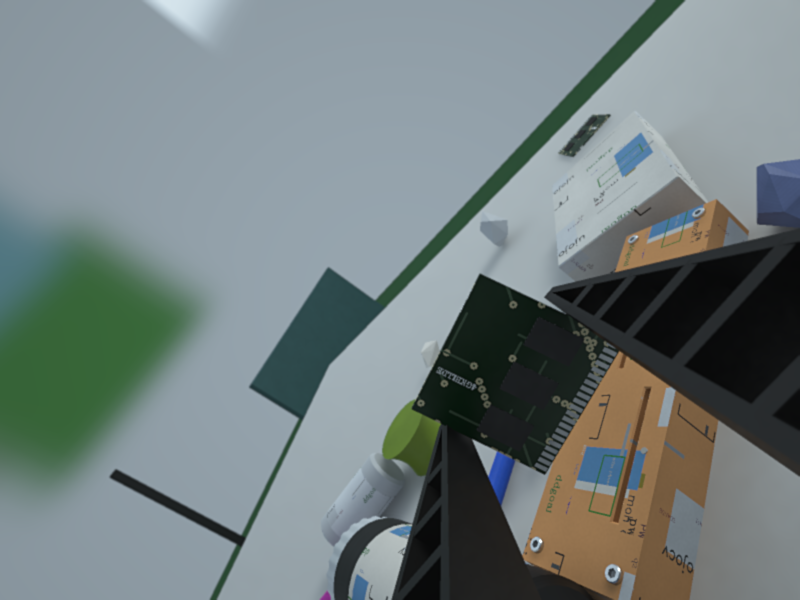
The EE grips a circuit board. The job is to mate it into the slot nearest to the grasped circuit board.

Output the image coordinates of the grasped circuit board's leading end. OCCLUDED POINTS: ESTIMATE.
(582, 410)

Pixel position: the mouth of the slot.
(632, 449)

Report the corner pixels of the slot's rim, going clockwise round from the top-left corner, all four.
(644, 388), (650, 387), (617, 522), (611, 520)

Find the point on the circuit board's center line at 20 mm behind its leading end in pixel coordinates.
(517, 378)

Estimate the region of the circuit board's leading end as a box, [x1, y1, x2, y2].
[544, 341, 624, 474]

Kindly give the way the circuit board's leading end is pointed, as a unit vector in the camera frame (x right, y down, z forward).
[0.90, 0.43, -0.04]

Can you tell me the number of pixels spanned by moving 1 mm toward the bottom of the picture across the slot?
3.3

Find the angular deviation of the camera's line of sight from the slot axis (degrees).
45

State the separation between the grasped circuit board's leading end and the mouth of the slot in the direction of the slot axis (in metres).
0.028

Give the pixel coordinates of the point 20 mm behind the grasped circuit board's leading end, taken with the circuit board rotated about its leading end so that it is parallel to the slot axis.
(530, 371)

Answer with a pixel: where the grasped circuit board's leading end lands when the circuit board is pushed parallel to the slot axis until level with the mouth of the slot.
(650, 460)

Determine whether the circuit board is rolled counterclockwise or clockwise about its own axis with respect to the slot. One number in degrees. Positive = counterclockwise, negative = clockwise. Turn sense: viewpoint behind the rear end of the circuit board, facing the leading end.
-36

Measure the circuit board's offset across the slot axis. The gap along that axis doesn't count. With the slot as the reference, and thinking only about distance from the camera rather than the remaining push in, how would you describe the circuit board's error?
Closer to the camera than the target

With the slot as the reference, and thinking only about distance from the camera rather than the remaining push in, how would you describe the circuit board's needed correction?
Further from the camera

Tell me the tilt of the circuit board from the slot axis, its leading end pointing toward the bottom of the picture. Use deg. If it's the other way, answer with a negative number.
-11

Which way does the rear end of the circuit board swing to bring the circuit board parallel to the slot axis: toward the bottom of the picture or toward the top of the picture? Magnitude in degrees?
11° up

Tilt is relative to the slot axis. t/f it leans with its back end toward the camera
false

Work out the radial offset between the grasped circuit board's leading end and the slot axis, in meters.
0.007
